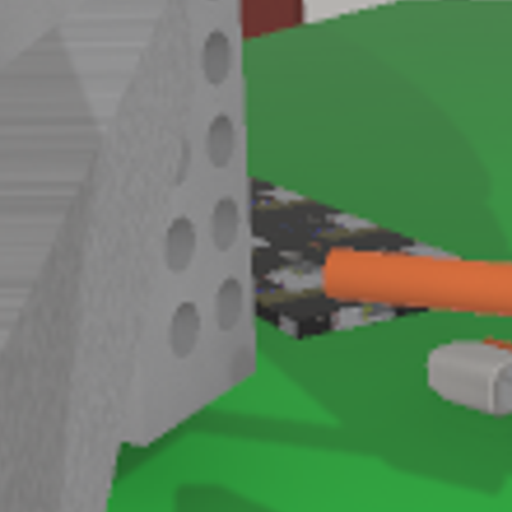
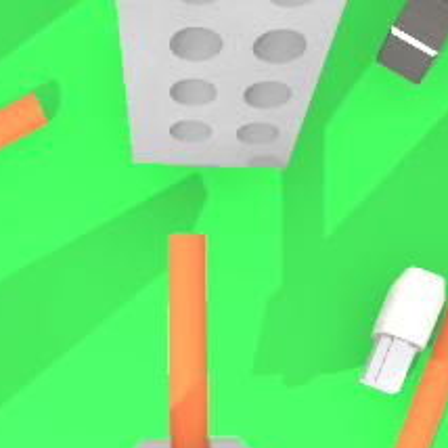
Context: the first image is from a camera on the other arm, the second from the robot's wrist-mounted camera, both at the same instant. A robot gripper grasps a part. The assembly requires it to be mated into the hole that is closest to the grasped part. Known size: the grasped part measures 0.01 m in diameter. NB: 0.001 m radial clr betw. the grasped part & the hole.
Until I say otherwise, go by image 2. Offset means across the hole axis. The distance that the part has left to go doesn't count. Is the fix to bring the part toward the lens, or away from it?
Toward the lens, 2.8 mm.

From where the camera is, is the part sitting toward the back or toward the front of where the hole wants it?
back

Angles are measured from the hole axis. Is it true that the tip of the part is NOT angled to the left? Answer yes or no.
no

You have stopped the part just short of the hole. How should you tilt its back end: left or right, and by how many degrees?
Left, 4°

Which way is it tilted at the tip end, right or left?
left
